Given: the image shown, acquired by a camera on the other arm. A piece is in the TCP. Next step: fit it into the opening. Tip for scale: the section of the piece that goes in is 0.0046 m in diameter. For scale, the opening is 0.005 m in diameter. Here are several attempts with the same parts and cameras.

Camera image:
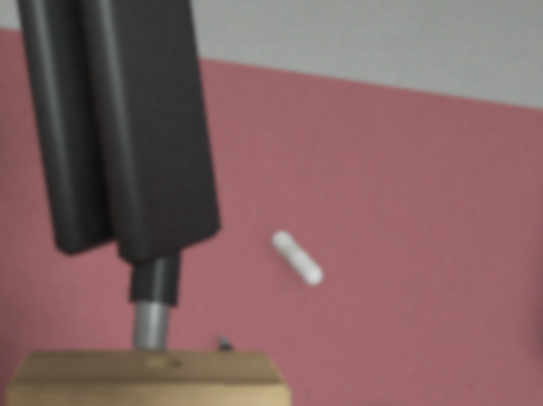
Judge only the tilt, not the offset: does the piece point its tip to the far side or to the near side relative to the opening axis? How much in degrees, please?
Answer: 16° to the near side

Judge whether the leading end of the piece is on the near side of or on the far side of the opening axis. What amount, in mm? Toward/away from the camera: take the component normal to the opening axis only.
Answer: 1.7 mm to the far side
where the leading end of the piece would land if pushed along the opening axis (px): (149, 359)
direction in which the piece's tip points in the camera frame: [-0.10, 0.95, -0.30]

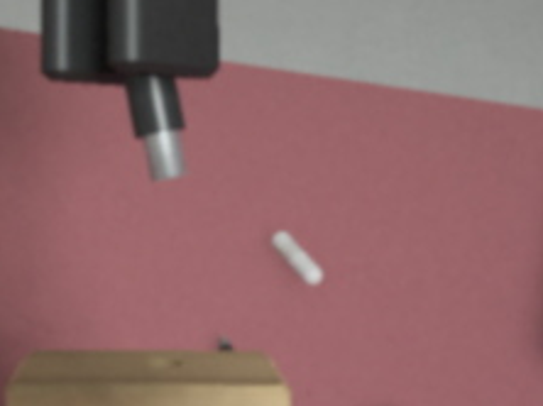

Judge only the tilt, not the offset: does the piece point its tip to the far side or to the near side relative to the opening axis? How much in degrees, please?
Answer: 2° to the near side

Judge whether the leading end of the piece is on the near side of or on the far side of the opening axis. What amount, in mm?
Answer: 1.0 mm to the near side
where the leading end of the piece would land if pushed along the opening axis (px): (170, 365)
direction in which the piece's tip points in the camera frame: [0.19, 0.98, -0.07]

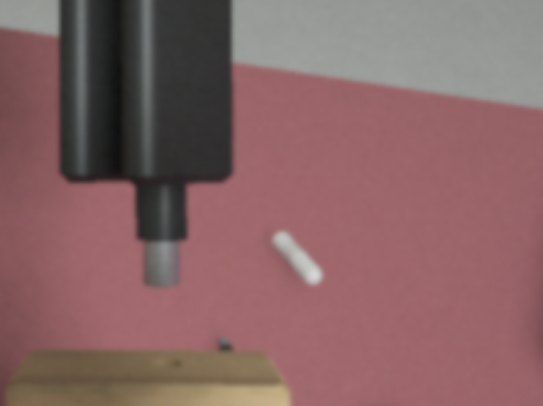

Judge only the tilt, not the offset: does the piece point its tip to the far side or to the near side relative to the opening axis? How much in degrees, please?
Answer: 0°

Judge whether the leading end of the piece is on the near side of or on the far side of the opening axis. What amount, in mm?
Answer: 0.0 mm
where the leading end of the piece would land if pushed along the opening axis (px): (162, 363)
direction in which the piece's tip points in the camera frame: [0.00, 1.00, -0.03]

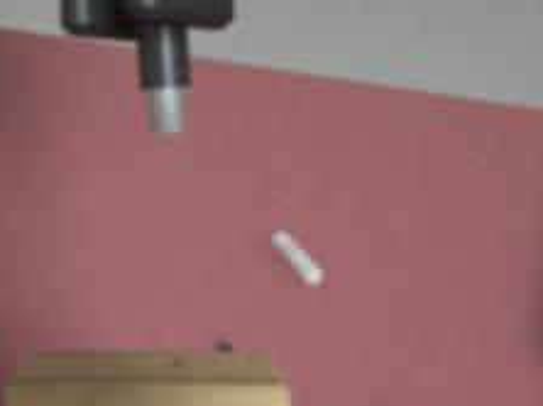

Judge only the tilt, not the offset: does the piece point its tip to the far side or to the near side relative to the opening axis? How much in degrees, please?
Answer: 4° to the far side

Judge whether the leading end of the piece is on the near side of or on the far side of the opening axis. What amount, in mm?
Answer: 1.0 mm to the far side
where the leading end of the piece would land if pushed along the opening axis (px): (170, 361)
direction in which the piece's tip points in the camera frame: [0.08, 1.00, 0.04]

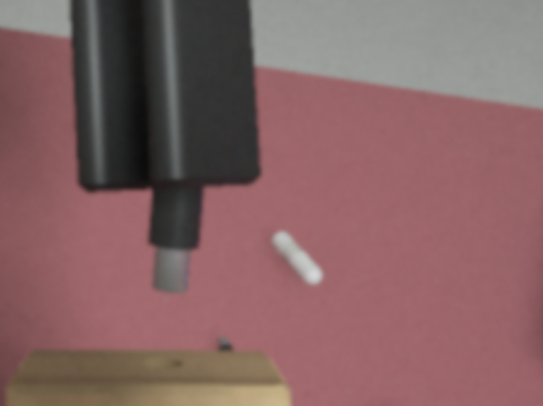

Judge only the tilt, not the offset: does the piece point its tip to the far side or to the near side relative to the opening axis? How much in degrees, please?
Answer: 5° to the far side

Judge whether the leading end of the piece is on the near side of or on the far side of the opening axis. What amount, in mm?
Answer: 1.3 mm to the far side
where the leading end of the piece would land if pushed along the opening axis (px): (170, 360)
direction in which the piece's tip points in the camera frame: [-0.08, 1.00, 0.06]

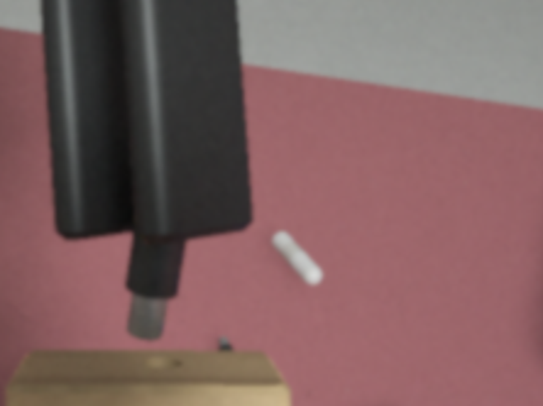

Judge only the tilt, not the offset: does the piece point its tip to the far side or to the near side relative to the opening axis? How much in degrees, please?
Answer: 10° to the far side

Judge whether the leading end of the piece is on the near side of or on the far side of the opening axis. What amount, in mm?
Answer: 1.8 mm to the near side
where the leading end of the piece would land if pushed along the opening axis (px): (144, 366)
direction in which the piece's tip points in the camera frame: [-0.14, 0.98, 0.16]

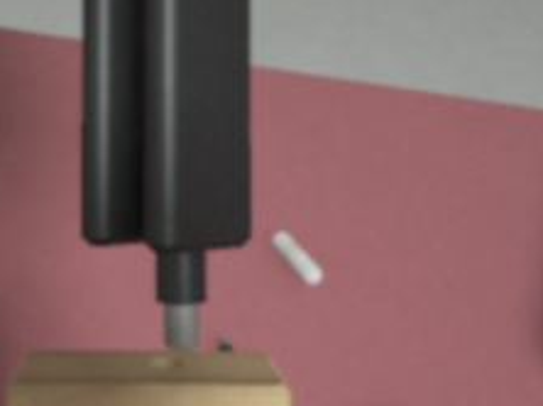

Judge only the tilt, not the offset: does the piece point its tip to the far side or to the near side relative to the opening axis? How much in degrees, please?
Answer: 1° to the near side

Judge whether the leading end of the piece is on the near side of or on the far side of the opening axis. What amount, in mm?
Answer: 2.3 mm to the far side
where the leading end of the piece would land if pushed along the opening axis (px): (182, 358)
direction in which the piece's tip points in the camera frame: [0.02, 1.00, -0.04]
